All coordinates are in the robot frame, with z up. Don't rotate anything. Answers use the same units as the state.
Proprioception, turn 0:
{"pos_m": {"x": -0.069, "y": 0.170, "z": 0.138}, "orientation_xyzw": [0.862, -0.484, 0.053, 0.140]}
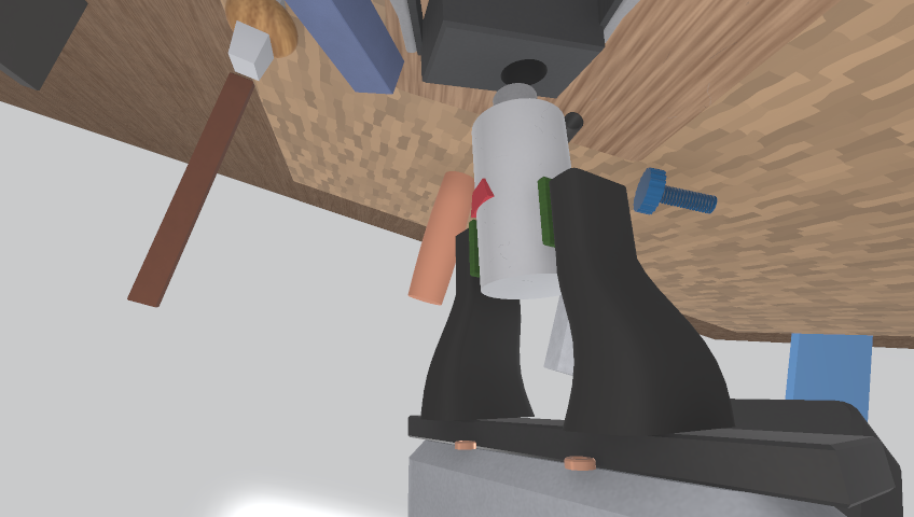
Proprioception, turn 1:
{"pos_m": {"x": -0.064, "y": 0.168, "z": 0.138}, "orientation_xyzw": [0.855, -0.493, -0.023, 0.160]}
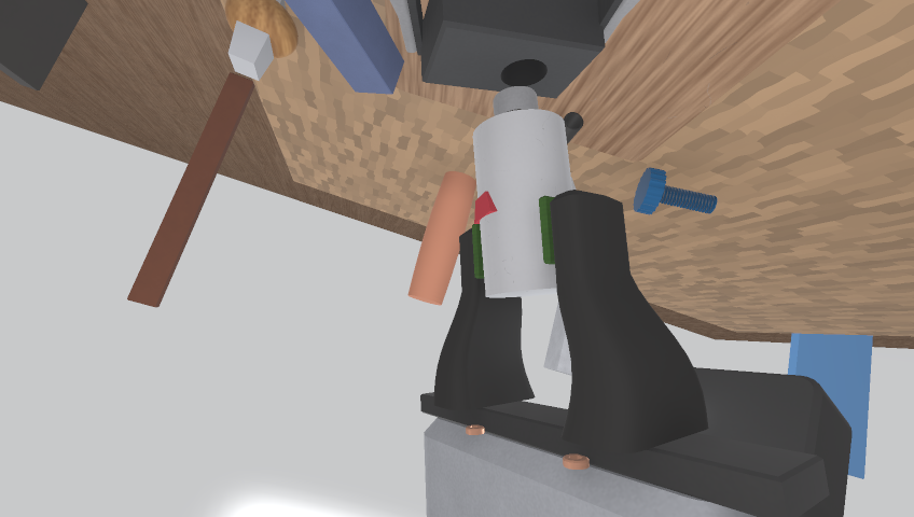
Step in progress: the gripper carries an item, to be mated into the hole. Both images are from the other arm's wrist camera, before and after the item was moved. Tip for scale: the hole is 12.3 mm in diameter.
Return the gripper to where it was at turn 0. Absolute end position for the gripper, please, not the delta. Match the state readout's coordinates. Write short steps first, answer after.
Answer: Now at {"x": -0.064, "y": 0.168, "z": 0.138}
Move by {"x": -0.005, "y": 0.002, "z": 0.000}
x: -0.064 - 0.005 = -0.069
y: 0.168 + 0.002 = 0.170
z: 0.138 + 0.000 = 0.138
=> {"x": -0.069, "y": 0.170, "z": 0.138}
